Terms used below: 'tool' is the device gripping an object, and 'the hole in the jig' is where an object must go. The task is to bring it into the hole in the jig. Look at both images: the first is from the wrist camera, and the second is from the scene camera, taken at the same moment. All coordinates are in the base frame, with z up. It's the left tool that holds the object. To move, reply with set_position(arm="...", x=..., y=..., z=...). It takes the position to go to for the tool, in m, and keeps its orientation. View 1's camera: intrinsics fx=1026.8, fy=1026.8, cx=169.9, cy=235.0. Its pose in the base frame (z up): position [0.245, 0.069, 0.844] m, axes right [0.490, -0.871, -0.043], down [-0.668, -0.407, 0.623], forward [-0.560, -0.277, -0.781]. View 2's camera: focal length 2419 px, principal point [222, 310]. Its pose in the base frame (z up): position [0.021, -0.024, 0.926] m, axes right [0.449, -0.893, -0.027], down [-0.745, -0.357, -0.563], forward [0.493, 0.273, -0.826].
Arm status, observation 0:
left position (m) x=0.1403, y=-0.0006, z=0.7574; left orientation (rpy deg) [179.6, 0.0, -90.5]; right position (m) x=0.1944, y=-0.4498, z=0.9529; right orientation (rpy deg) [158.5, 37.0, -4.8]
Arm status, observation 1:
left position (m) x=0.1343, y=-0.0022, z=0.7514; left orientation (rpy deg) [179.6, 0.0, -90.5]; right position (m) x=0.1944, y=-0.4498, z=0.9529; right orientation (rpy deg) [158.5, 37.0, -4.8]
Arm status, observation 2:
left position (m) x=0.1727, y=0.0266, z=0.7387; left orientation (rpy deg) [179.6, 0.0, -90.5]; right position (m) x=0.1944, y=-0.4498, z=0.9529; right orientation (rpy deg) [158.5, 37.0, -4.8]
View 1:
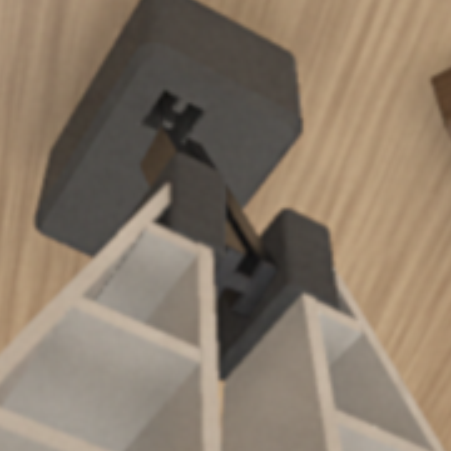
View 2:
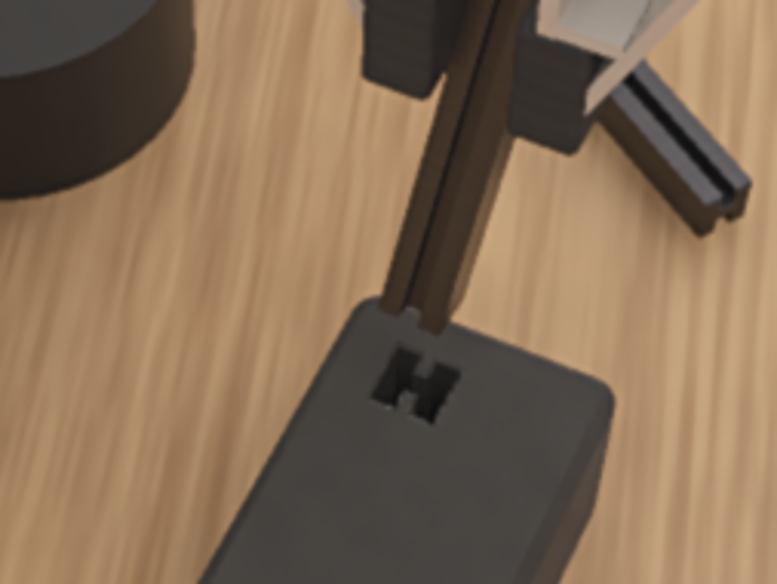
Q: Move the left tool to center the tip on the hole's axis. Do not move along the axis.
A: set_position(arm="left", x=0.1713, y=0.0260, z=0.7387)
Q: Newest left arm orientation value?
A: [179.6, 0.0, -90.5]
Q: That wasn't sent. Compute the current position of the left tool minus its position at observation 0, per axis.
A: x=0.0324, y=0.0272, z=-0.0187
